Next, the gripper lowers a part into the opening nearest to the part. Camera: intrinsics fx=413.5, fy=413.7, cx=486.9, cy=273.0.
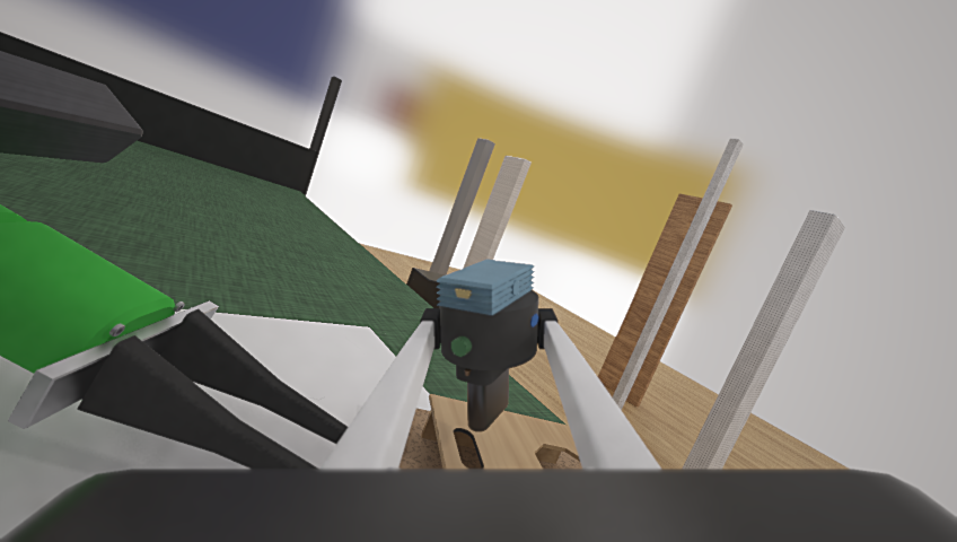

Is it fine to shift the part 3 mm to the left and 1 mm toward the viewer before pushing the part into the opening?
No. Swing the part's rear end 20° to the right and 10° away from the viewer, pivoting on its tip. Twist it 42° anticlockwise, as seen from its rear end. Then make that move, and slide it straight in.

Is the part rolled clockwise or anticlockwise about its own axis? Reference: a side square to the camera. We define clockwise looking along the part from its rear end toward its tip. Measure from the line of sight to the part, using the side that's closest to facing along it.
Clockwise

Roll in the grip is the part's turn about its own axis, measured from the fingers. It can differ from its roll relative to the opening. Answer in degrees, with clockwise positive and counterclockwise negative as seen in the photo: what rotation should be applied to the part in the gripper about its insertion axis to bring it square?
-28°

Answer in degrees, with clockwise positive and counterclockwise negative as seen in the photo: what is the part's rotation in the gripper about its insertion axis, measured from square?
+28°
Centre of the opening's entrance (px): [468, 447]
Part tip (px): [489, 414]
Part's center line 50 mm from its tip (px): [489, 319]
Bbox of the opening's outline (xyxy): [453, 427, 484, 471]
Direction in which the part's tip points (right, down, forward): [0.00, 0.97, 0.24]
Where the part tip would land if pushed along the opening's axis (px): [474, 449]
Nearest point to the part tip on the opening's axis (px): [482, 412]
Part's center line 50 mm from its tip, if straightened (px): [526, 323]
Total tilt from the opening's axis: 22°
